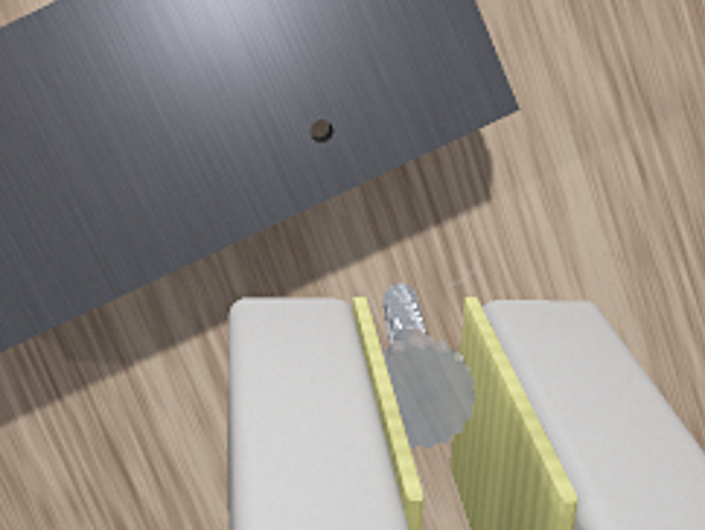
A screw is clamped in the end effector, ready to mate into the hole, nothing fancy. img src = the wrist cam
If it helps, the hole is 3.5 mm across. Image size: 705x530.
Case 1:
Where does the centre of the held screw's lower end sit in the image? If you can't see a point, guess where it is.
(399, 299)
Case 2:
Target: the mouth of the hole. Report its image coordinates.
(321, 131)
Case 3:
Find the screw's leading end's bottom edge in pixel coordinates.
(399, 316)
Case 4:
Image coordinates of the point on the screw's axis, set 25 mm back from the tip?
(419, 390)
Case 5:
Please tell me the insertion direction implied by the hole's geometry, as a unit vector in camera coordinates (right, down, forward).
[-0.01, -0.26, 0.96]
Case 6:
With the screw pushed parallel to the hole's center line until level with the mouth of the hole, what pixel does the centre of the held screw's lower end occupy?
(319, 156)
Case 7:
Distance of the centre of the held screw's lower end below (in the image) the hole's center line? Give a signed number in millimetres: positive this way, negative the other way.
4
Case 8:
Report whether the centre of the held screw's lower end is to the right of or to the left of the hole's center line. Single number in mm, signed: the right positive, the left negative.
0
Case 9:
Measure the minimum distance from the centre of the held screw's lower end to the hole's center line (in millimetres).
4 mm
